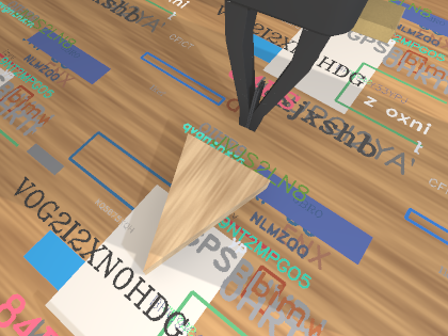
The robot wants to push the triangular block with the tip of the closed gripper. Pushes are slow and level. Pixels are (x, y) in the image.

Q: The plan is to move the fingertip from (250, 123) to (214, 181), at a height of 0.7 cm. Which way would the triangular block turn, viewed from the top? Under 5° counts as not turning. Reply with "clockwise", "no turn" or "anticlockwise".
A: no turn
